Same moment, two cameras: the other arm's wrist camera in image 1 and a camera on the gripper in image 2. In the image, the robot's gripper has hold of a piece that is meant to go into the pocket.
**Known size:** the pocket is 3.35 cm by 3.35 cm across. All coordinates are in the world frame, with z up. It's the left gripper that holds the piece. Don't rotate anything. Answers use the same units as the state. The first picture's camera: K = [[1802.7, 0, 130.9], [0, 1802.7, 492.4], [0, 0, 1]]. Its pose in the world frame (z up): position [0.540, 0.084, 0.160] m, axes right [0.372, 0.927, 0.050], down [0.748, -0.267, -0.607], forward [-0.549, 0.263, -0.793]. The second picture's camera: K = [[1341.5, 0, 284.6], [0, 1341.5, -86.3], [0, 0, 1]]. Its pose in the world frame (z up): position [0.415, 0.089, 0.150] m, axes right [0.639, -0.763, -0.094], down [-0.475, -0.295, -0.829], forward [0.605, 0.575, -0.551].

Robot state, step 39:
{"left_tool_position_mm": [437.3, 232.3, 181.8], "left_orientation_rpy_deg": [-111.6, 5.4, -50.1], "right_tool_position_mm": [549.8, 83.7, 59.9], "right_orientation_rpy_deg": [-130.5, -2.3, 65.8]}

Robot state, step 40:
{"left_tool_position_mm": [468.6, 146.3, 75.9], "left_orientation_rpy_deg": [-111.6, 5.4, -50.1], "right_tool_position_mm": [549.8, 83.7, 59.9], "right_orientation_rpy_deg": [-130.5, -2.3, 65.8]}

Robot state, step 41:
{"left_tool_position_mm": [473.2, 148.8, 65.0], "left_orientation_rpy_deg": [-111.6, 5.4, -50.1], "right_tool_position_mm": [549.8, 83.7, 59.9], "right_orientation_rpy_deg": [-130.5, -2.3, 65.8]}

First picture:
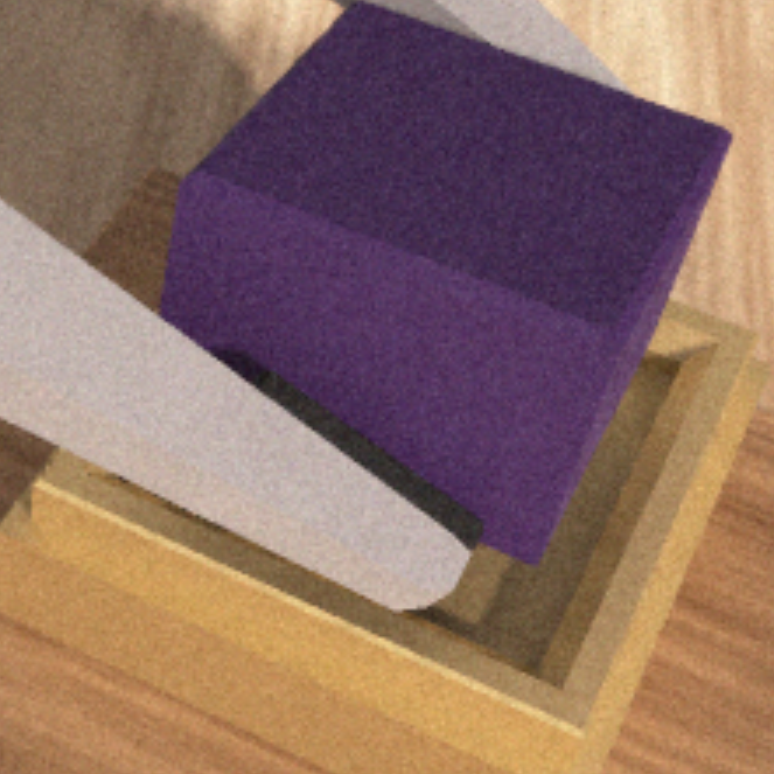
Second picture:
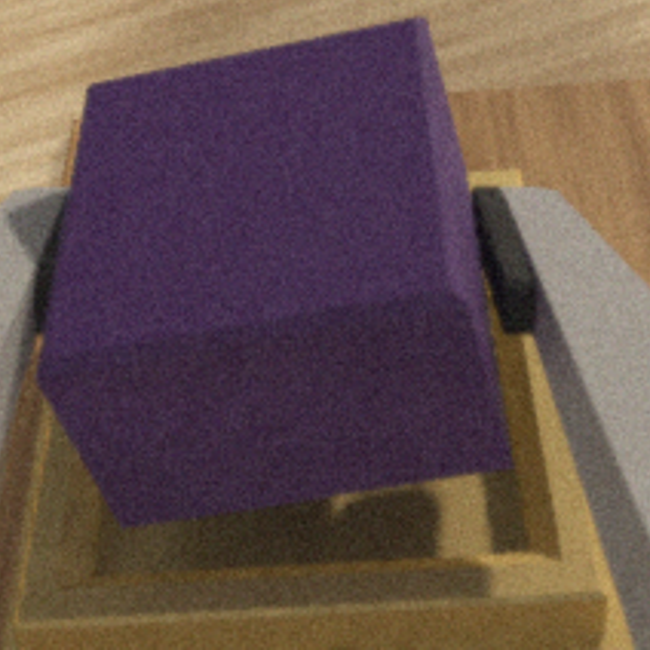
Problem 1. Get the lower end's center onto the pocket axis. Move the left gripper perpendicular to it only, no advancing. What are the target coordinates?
[473.1, 150.2, 65.0]

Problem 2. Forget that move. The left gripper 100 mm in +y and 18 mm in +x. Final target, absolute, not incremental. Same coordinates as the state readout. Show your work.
Now at [473.2, 148.8, 65.0]
Move by [18.0, 100.0, 0.0]
x: 473.2 + 18.0 = 491.2
y: 148.8 + 100.0 = 248.8
z: 65.0 + 0.0 = 65.0
Final answer: [491.2, 248.8, 65.0]
